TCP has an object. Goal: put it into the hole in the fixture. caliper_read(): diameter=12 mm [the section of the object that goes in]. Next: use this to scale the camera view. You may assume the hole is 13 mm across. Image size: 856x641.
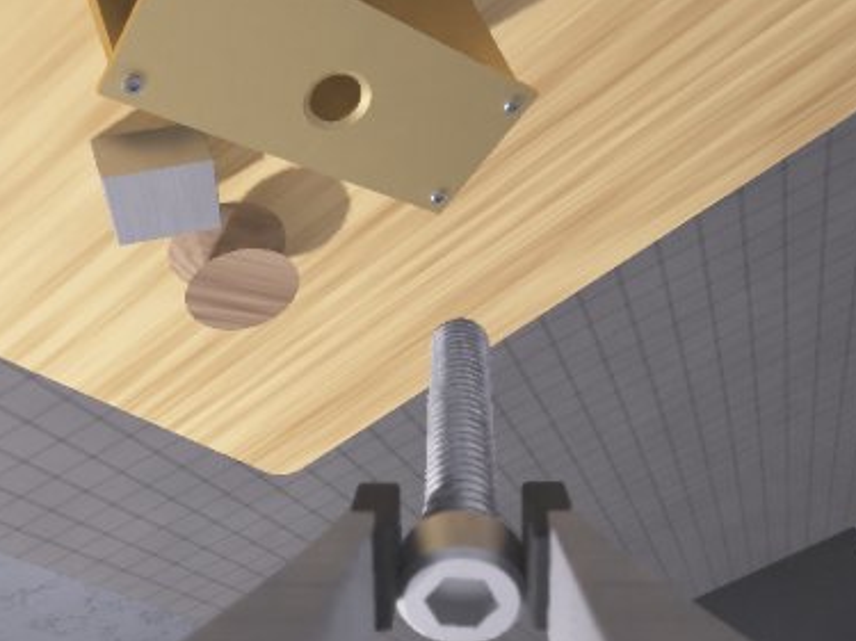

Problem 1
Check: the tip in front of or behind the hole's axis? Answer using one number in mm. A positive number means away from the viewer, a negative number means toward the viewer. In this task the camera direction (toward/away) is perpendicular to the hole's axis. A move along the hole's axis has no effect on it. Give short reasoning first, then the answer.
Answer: Tip at (460, 342), hole at (337, 100)
Gap along the axis ≈ 77.0 mm
Pushed straight in, it lands at (344, 87)
Its miss has a component of 8.8 px toward the viewer
Scale that way ≈ 3.46 px/mm
Offset = 8.8 / 3.46 = 2.5 mm
Final answer: -2.5

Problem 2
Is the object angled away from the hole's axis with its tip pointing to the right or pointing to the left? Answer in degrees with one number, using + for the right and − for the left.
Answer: 11

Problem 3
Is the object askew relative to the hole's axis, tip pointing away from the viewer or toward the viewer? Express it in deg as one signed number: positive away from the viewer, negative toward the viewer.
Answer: 32
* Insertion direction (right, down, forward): [-0.34, -0.86, 0.39]
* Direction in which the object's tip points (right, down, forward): [0.02, -0.63, 0.78]
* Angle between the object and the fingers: 19 deg
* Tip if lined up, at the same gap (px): (449, 355)
